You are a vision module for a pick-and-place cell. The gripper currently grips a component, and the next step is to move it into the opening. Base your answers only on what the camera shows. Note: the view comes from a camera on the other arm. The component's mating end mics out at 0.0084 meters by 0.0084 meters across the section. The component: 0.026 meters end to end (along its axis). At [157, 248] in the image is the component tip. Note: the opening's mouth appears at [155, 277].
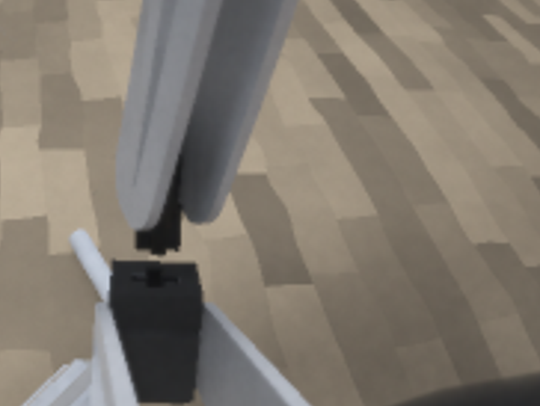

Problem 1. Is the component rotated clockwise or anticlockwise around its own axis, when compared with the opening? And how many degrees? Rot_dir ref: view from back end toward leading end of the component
Hard to tell from this view: probably between 19° clockwise and 12° anticlockwise. I'd look again from closer, or from another side.
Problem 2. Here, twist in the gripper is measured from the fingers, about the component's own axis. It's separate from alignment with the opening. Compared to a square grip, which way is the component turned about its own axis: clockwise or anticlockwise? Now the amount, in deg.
Hard to tell from this view: probably between 37° clockwise and 6° clockwise. A closer look or another angle would help.
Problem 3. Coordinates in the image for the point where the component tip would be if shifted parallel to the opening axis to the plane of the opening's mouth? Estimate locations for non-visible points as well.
[155, 277]
